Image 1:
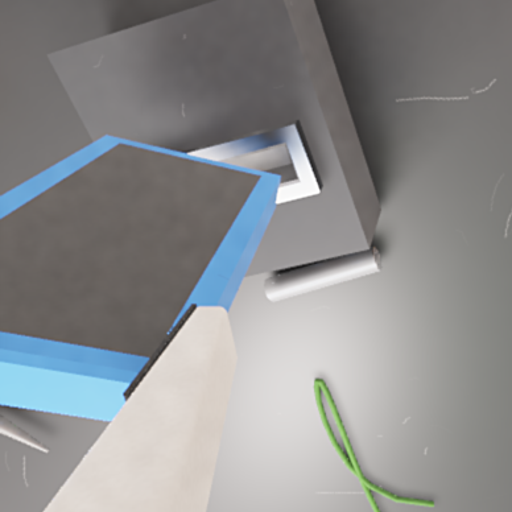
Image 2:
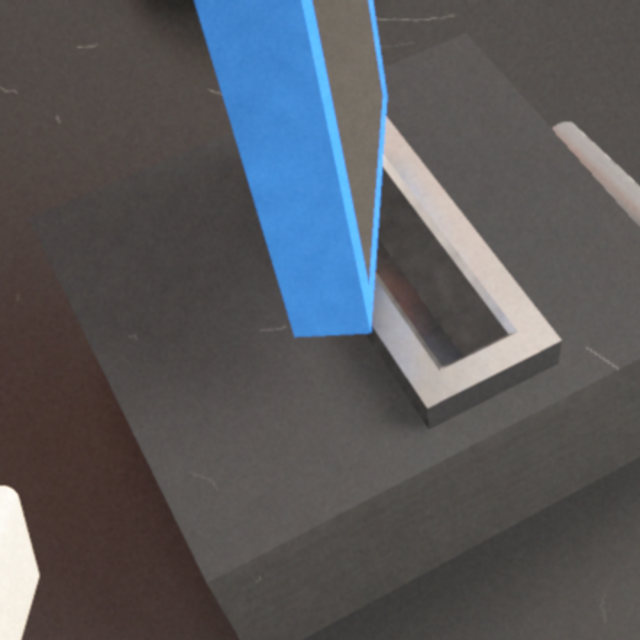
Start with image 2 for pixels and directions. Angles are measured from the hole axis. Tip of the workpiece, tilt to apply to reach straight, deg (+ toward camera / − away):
-7°

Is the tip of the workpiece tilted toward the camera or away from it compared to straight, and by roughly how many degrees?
Toward the camera, 7°

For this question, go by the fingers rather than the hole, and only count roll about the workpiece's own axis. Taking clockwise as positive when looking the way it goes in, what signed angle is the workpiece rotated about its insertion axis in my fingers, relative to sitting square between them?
17°

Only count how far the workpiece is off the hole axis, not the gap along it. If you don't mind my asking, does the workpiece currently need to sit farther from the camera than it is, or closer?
farther

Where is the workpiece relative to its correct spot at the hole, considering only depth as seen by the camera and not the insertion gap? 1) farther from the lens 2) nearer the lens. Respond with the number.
2

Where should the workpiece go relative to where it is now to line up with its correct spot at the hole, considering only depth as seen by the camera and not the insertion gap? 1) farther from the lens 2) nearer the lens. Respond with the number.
1

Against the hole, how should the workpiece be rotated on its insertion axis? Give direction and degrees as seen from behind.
Anticlockwise 30°

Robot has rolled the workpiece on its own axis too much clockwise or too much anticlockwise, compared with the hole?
clockwise

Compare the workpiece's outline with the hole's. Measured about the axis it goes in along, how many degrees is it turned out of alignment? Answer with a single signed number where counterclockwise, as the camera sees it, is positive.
-30 degrees

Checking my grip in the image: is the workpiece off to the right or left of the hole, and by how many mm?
Left, 6.2 mm

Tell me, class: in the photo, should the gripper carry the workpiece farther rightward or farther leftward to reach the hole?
It should carry it farther rightward.

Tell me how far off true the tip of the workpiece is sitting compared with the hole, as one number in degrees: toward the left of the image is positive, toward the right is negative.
-3°
